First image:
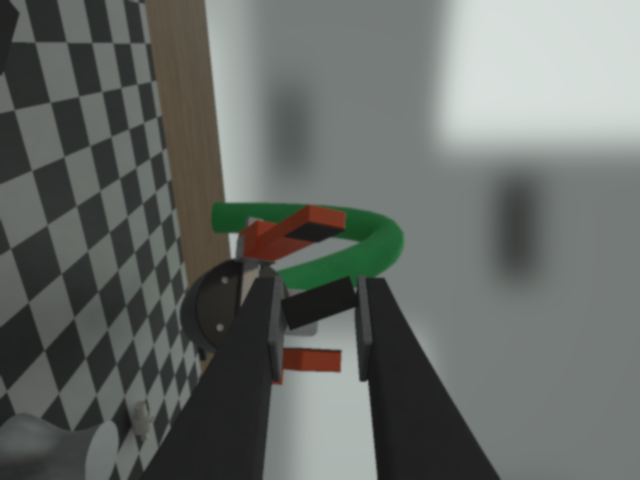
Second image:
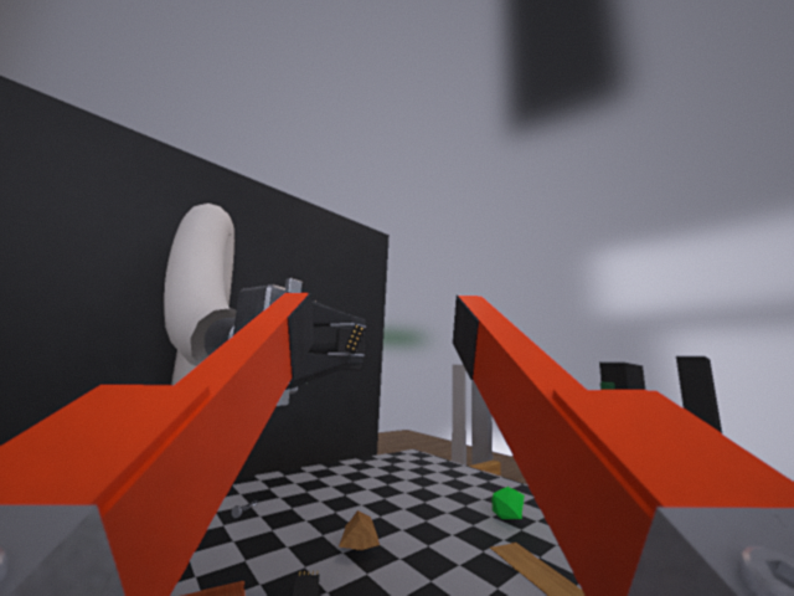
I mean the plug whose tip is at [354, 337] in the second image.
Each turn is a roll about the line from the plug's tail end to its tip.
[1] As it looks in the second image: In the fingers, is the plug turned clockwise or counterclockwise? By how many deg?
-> 19° clockwise

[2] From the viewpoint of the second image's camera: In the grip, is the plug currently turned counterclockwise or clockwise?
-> Clockwise

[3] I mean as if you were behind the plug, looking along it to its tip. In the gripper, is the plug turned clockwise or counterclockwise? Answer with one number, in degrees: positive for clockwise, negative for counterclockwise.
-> -19

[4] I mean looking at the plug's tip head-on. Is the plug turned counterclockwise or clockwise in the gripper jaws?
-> Clockwise

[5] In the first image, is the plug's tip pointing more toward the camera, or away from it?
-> Away
